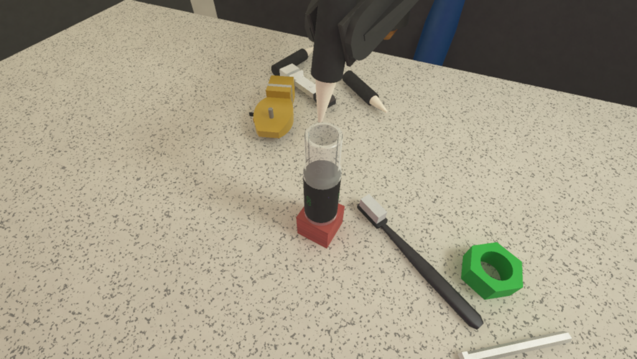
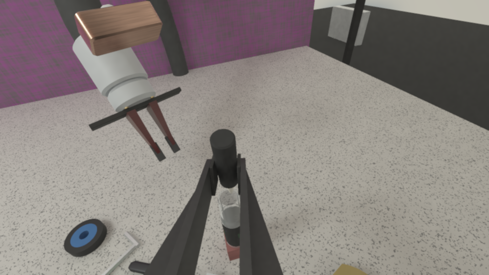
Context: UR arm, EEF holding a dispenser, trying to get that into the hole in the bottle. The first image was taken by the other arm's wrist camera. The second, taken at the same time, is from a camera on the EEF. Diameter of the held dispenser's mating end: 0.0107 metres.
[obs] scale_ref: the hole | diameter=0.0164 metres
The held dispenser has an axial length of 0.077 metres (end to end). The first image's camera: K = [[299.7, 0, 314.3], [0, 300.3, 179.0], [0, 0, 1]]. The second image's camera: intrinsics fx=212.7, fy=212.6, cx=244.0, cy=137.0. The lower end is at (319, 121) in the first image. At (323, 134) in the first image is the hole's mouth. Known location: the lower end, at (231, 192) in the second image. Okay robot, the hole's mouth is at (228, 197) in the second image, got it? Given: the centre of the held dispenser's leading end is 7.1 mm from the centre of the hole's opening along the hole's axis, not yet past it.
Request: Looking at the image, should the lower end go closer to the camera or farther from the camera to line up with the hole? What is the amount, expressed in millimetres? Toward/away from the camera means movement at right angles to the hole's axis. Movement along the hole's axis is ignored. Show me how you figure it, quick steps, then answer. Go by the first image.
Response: The first image: lower end at (319, 121), hole at (323, 134)
The second image: lower end at (231, 192), hole at (228, 197)
Let g be the gap along the axis, d the offset away from the first image's camera, and s the offset to the right in the first image
s ≈ -2.1 mm
In the first image it looks 6.6 mm out along the axis: 0.73 g + 0.68 d + 0.01 s = 6.6
In the second image it looks 3.5 mm out along the axis: 0.58 g - 0.71 d - 0.41 s = 3.5
Solving: g = 7.1 mm, d = 2.1 mm
Answer: Closer, 2.1 mm
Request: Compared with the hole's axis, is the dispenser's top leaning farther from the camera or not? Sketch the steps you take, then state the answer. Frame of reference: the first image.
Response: If it were straight, the dispenser would be seen about 50° from end-on
It's seen about 61° from end-on
Its top leans 61 - 50 = 11° farther from the camera, so its lower end points closer to the camera
Answer: Yes
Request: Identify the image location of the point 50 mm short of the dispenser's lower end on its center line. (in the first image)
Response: (335, 14)
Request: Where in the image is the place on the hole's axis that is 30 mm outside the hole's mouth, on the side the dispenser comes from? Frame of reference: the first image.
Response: (325, 85)
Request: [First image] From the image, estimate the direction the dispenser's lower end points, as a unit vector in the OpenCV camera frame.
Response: [-0.12, 0.75, 0.65]
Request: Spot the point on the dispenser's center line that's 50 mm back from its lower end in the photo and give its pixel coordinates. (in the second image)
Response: (226, 162)
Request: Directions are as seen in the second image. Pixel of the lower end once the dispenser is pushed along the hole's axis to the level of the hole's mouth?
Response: (232, 197)
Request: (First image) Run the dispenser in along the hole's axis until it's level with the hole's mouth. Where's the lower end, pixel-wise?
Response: (319, 131)
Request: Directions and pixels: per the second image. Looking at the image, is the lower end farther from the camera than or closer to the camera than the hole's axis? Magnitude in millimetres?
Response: Closer, 0.7 mm
